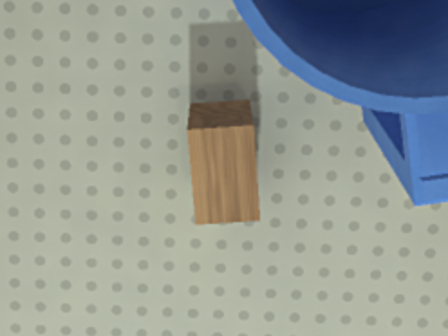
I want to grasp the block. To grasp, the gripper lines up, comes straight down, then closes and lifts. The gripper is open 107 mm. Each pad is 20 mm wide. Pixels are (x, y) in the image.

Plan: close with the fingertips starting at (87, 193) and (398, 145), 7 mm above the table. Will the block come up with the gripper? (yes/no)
yes
